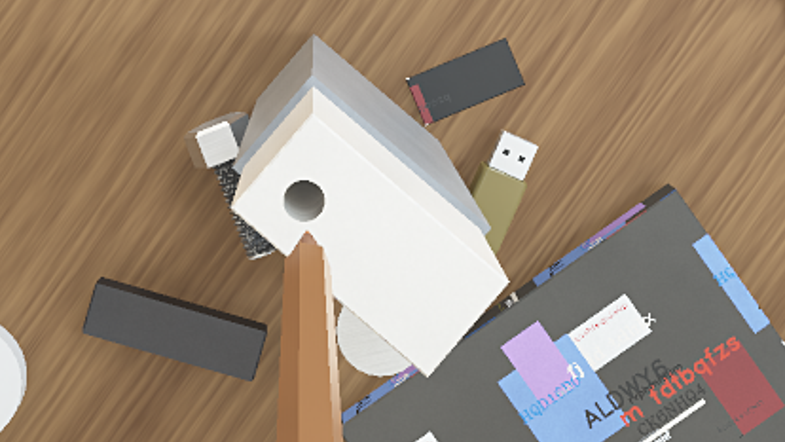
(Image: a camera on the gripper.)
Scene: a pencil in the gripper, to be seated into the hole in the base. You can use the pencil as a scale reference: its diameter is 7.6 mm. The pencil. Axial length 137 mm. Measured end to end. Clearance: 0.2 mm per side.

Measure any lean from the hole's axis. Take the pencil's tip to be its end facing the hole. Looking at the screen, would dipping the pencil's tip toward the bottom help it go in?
Yes
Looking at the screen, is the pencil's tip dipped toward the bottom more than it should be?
No
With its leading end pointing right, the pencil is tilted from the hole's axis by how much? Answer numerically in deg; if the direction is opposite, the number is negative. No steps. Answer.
-1
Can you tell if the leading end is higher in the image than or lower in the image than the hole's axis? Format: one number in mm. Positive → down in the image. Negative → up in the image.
1
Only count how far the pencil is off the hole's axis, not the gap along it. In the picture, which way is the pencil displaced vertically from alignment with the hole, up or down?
Down
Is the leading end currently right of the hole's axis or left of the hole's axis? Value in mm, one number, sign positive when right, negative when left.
1
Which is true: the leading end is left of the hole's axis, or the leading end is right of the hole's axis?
right
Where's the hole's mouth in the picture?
(304, 200)
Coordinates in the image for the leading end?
(307, 232)
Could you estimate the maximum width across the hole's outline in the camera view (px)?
42 px
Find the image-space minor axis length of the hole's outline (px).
42 px
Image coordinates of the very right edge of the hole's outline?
(325, 200)
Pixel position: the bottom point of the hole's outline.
(304, 221)
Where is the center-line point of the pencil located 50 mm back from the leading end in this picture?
(308, 357)
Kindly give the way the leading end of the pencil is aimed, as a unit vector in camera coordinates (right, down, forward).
[-0.01, -0.06, 1.00]
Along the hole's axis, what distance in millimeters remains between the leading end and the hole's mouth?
Hard to tell when looking along the axis: about 3 to 26 mm. A look from the side would settle it.
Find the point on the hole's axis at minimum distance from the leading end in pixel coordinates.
(302, 224)
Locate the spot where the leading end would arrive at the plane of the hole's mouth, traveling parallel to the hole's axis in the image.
(308, 208)
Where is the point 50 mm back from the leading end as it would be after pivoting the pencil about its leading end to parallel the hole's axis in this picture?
(304, 333)
